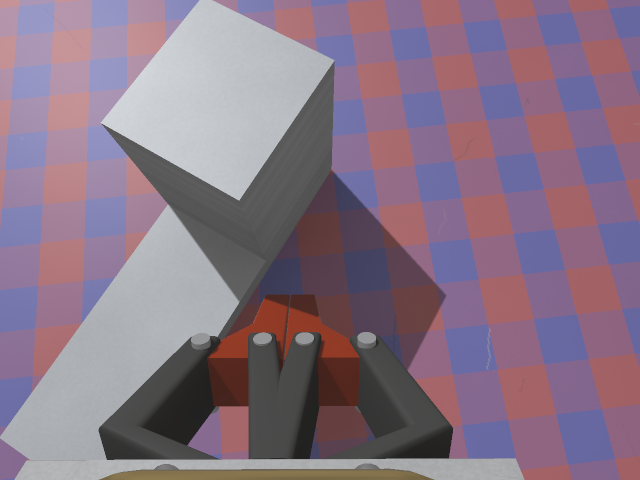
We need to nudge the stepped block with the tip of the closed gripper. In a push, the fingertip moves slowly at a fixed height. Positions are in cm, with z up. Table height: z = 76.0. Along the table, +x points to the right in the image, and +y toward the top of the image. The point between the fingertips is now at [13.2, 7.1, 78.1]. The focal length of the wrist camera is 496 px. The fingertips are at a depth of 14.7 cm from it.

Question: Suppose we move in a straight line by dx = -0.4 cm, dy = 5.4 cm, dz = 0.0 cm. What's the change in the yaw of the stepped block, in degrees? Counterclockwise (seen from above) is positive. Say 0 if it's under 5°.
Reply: 17

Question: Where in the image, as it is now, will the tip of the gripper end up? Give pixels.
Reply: [280, 153]

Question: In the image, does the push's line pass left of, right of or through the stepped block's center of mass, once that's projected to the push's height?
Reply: Right of it
